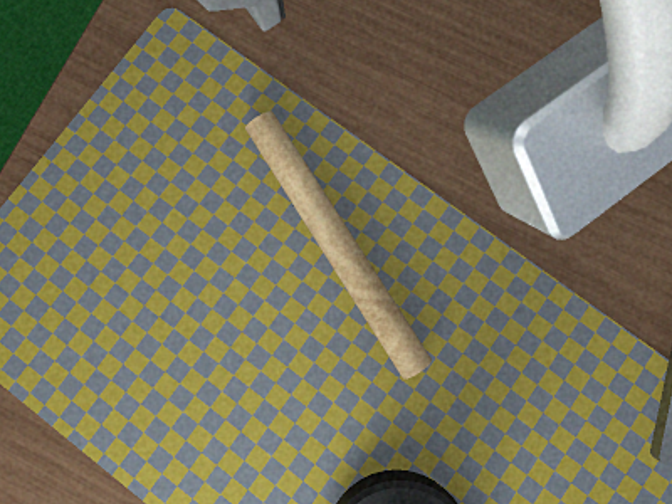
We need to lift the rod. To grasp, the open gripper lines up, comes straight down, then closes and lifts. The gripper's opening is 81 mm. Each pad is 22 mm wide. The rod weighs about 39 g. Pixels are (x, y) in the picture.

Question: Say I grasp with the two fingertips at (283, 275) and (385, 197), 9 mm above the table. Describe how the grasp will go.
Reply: It's held firmly, and lifts cleanly.
